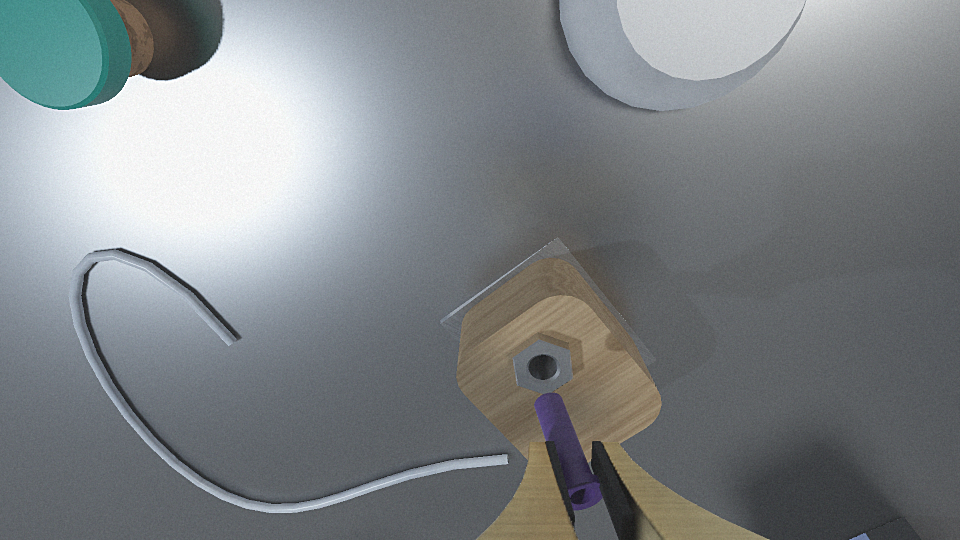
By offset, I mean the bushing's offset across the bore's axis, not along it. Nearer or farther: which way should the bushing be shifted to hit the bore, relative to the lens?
Farther
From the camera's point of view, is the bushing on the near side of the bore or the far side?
The near side.
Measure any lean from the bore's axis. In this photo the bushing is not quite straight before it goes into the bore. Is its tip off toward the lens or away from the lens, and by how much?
Toward the lens, 14°
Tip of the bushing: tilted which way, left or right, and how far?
9° to the left
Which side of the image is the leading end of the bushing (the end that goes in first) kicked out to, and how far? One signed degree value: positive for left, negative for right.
9°
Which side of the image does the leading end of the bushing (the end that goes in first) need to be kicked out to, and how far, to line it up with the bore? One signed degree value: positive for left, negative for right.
-9°
